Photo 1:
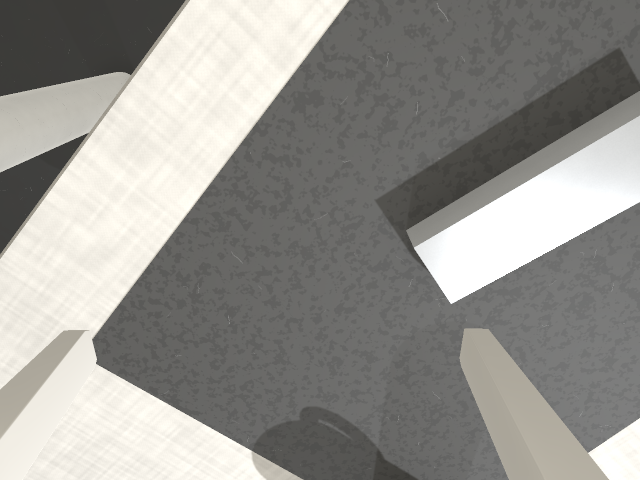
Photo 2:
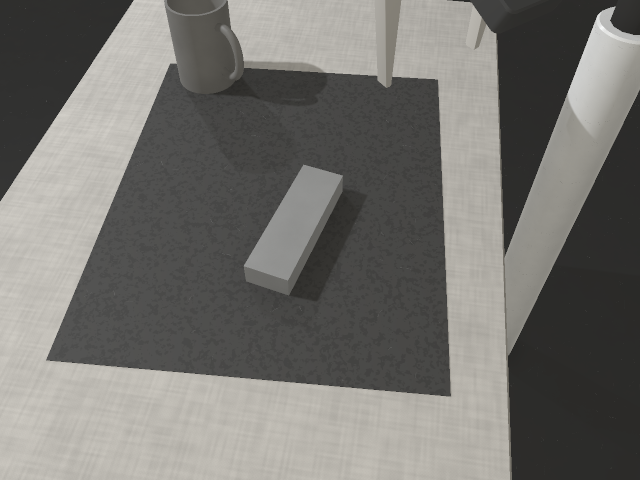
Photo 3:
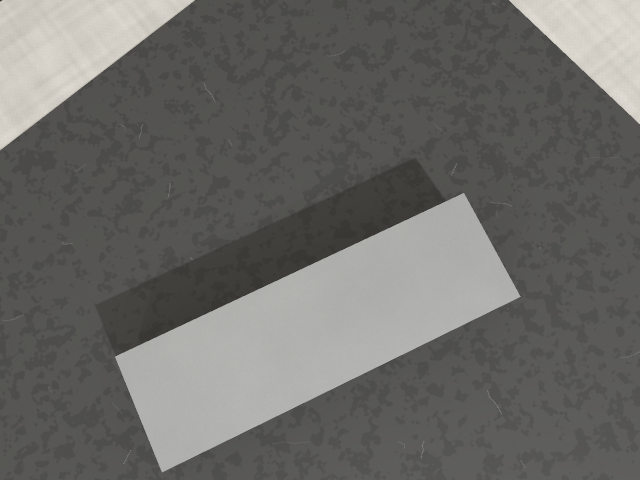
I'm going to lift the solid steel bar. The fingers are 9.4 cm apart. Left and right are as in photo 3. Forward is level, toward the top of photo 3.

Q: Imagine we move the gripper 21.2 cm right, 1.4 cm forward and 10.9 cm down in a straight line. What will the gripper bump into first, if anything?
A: Nothing
